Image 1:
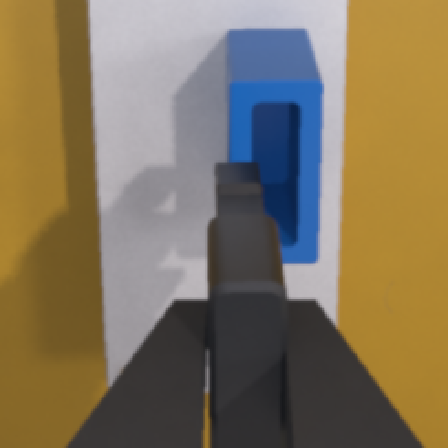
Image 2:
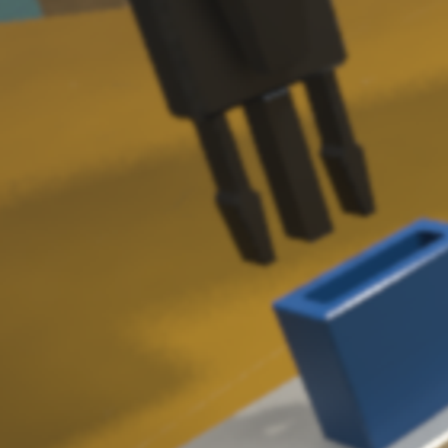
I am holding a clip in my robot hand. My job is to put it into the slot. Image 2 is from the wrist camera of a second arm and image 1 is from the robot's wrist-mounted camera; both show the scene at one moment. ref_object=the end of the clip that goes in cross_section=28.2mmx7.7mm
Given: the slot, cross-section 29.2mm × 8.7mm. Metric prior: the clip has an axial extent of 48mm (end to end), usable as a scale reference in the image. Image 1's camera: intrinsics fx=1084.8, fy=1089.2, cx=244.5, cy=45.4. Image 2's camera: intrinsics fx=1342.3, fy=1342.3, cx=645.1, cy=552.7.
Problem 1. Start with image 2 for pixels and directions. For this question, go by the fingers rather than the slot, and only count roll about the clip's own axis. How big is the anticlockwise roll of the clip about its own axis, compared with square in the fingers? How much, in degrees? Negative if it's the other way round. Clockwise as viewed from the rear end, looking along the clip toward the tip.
0

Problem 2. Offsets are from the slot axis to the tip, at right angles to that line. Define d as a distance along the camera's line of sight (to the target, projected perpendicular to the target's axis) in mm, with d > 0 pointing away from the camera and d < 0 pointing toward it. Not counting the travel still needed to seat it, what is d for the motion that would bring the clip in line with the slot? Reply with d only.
-3

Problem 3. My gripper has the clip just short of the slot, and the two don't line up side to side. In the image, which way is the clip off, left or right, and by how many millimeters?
Left, 9 mm

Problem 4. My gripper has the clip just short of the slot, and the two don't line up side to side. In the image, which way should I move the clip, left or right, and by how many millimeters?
Right, 9 mm

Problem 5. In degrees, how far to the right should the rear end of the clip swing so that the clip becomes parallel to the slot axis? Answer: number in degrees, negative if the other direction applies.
-2

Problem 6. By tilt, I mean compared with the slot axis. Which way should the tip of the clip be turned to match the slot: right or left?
Right

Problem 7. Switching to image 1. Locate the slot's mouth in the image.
[275, 176]

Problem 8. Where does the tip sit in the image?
[236, 228]

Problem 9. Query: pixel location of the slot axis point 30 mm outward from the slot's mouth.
[287, 263]

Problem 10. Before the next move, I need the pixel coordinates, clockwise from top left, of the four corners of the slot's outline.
[251, 102], [300, 101], [298, 246], [251, 247]

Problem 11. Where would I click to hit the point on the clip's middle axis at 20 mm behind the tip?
[240, 286]

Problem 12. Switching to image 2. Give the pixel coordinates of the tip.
[310, 236]

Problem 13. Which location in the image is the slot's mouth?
[375, 265]

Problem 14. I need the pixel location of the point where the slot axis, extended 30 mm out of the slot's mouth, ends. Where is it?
[319, 102]

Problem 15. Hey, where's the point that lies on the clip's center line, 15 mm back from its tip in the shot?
[284, 154]

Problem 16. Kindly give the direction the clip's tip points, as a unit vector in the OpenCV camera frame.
[0.17, 0.81, 0.56]

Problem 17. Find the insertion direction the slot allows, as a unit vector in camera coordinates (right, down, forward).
[0.20, 0.79, 0.58]

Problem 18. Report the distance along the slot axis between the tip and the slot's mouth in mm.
8 mm

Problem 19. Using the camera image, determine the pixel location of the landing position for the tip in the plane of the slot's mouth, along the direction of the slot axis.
[325, 274]

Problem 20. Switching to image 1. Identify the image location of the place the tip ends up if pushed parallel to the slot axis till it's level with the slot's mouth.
[235, 207]
